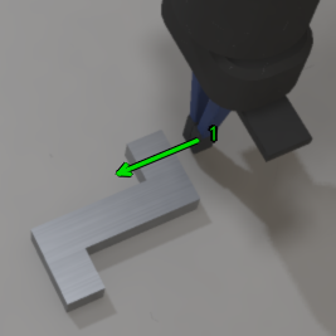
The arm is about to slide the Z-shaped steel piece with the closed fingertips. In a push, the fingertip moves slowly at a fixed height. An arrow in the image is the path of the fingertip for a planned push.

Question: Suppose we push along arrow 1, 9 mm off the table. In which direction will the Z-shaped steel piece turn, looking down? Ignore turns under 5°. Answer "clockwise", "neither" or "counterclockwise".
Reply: counterclockwise
